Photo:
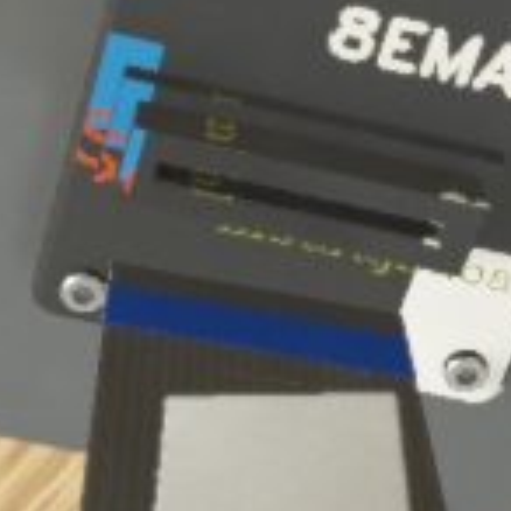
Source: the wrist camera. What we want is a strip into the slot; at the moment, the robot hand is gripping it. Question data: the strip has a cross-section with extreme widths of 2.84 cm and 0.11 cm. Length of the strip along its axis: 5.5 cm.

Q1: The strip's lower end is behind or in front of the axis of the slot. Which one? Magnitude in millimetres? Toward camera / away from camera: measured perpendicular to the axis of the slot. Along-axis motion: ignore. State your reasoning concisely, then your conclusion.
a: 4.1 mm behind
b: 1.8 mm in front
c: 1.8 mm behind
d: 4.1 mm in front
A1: Leading end at (257, 293), slot at (301, 204)
Gap along the axis ≈ 8.0 mm
Pushed straight in, it lands at (258, 238)
Its miss has a component of 33.8 px away from the viewer
Scale that way ≈ 8.27 px/mm
Offset = 33.8 / 8.27 = 4.1 mm
Answer: a

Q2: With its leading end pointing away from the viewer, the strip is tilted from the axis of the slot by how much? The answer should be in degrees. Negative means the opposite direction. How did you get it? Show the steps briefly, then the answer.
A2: If it were straight, the strip would be seen about 40° from end-on
It's seen about 31° from end-on
Its tail end leans 40 - 31 = 9° toward the viewer, so its leading end points away from the viewer
Answer: +9

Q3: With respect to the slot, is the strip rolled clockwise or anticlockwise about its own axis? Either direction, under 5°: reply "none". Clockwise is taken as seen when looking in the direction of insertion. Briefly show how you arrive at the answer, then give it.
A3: Across its leading end, its midline runs from (111, 266) to (400, 319)
Matched to the slot, that would run from (112, 261) to (399, 324)
So it's rolled about 2° anticlockwise
Answer: none

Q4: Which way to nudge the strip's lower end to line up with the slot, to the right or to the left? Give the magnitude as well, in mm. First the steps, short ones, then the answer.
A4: Leading end at (257, 293), slot at (301, 204)
Gap along the axis ≈ 8.0 mm
Pushed straight in, it lands at (258, 238)
Its miss has a component of 43.3 px to the left
Scale that way ≈ 10.04 px/mm
Offset = 43.3 / 10.04 = 4.3 mm
Answer: right, 4.3 mm

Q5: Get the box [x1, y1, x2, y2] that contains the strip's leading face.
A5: [110, 261, 402, 324]

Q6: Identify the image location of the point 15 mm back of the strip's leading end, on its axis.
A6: (262, 388)

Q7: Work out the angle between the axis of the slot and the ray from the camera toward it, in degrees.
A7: 37°

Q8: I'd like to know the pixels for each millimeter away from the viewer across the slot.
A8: 8.4

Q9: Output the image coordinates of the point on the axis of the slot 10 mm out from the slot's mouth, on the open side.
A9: (303, 271)

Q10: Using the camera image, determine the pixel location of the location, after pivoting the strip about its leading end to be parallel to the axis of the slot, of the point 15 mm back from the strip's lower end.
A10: (256, 412)

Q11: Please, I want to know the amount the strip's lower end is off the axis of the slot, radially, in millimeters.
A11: 5.9 mm
